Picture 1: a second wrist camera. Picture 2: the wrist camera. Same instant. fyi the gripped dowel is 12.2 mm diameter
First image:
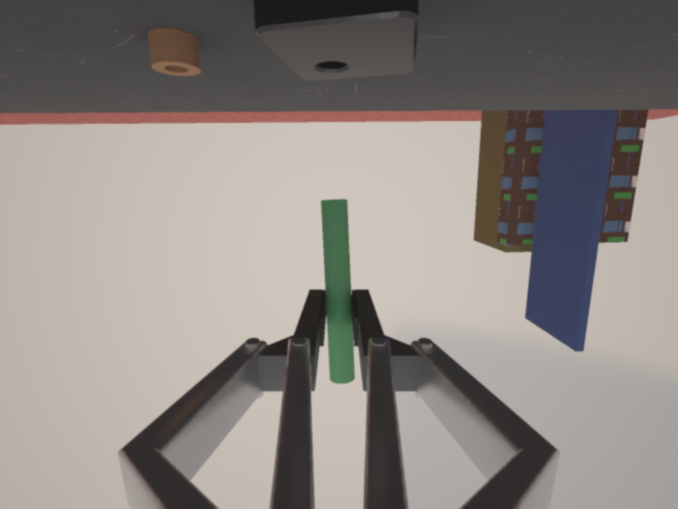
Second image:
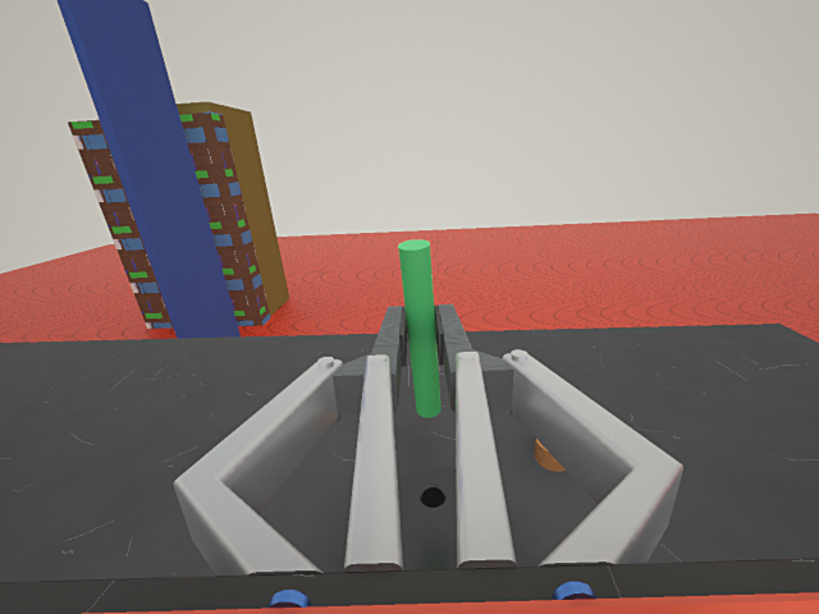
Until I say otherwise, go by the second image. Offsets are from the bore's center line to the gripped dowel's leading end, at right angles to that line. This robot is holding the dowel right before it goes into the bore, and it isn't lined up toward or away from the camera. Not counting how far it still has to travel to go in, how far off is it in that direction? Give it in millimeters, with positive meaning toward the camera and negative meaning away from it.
-5 mm
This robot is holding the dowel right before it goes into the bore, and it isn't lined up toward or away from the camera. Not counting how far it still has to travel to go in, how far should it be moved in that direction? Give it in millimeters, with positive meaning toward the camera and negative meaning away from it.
+5 mm
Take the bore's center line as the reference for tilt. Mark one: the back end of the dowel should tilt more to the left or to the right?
right
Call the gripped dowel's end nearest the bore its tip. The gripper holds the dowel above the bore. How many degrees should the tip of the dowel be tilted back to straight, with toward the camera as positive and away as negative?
+6.0°
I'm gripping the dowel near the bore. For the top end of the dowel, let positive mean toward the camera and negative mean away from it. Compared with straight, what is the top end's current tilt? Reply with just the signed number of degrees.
6.0
